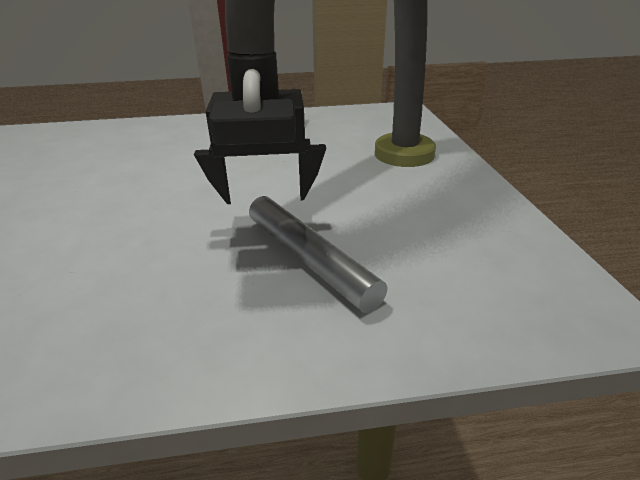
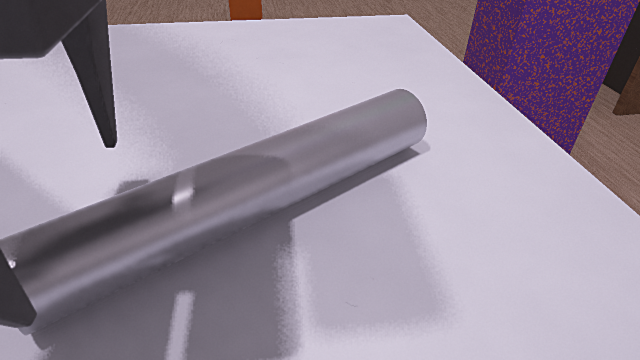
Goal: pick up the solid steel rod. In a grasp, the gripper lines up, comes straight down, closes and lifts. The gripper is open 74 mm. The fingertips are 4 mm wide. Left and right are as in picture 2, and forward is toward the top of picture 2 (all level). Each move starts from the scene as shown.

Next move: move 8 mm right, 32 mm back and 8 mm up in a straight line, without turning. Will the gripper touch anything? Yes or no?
No

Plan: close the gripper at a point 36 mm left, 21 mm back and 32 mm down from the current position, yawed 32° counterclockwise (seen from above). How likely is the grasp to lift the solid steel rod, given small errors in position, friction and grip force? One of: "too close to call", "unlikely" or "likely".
unlikely

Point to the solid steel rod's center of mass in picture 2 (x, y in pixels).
(256, 181)

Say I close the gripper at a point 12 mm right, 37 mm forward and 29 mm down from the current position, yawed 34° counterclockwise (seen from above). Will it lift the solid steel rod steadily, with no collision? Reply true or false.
false

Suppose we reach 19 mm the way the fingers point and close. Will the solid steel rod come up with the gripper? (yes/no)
no

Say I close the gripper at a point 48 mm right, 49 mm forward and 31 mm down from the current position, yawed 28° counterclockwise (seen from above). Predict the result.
It's held firmly, and lifts cleanly.
